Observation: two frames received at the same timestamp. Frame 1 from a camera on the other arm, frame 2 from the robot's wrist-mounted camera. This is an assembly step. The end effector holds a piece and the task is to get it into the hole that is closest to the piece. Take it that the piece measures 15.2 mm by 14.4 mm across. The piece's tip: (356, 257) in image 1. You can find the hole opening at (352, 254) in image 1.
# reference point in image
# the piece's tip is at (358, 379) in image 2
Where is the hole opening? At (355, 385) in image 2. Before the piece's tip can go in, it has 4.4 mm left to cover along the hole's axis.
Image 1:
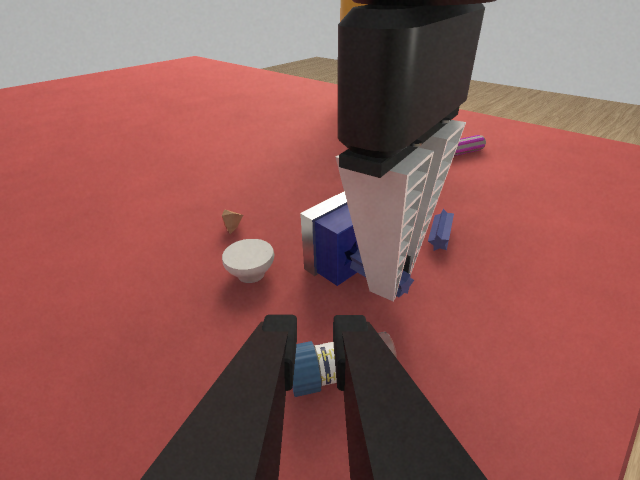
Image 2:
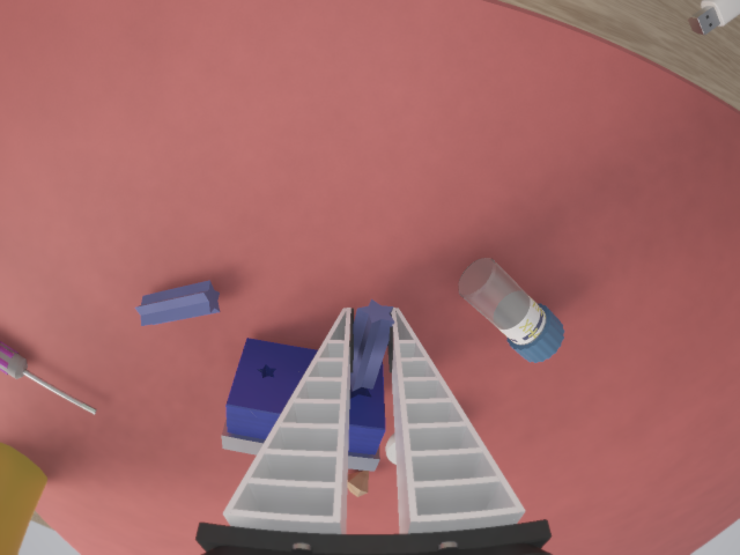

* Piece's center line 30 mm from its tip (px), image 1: (394, 279)
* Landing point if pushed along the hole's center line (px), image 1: (351, 254)
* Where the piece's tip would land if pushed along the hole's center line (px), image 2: (356, 385)
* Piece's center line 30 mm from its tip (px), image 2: (372, 329)
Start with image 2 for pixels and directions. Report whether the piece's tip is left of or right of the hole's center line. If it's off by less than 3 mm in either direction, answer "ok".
ok
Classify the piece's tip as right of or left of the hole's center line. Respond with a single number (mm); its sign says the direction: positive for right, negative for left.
0.6
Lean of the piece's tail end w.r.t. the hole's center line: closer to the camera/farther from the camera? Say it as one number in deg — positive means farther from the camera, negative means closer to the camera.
0
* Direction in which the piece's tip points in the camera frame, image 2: [-0.20, 0.82, 0.53]
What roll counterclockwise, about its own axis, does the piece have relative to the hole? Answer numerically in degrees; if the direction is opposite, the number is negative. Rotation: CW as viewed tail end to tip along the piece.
0
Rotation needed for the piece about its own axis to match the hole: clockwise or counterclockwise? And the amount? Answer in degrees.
0 degrees
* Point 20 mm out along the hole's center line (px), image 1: (376, 268)
